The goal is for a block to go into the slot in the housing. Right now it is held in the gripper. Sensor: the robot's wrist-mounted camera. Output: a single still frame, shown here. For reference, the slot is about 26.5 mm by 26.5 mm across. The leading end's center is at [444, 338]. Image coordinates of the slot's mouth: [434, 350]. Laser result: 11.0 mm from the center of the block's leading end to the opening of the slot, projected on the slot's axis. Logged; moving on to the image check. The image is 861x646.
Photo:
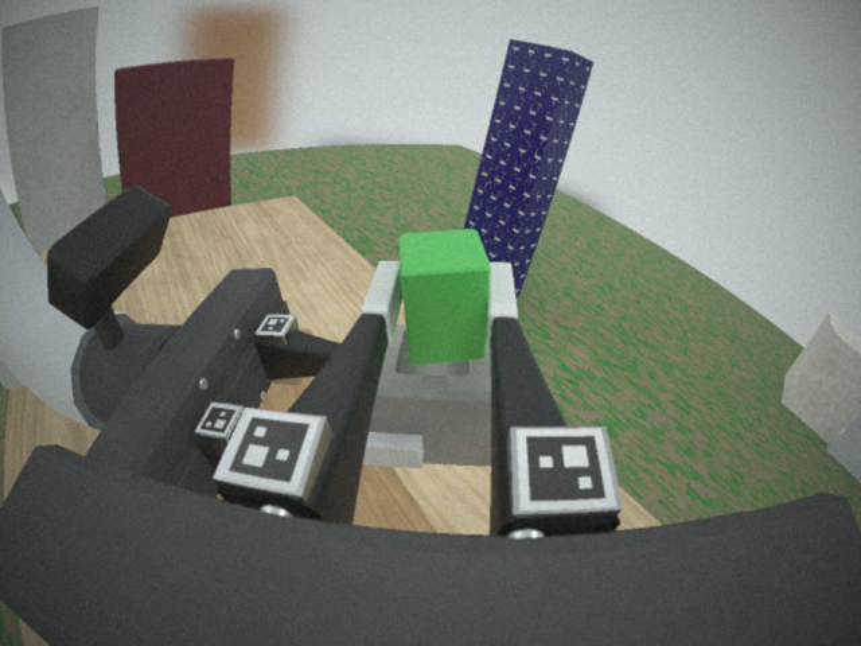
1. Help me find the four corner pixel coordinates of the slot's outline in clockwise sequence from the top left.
[404, 327], [470, 330], [469, 376], [393, 373]
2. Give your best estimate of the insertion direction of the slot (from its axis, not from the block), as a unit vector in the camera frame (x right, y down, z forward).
[0.02, 0.81, 0.59]
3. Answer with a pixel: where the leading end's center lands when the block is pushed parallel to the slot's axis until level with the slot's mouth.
[444, 361]
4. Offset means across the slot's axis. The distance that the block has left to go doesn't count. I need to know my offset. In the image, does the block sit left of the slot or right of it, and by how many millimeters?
Right of it, 3.6 mm
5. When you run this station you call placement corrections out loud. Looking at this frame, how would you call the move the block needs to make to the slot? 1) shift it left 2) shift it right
1
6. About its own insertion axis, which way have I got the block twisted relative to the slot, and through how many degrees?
Counterclockwise, through 10 degrees.
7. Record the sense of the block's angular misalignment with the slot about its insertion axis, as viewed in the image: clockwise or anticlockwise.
anticlockwise
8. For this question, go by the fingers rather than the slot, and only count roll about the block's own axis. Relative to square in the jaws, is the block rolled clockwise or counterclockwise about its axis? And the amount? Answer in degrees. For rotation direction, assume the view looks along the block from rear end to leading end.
10° counterclockwise
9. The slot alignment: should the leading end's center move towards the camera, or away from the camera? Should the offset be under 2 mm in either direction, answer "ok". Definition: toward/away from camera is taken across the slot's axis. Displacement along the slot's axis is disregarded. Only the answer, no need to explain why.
Away
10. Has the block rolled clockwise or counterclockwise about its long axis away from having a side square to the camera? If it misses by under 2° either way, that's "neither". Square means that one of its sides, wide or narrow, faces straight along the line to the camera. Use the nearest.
Counterclockwise
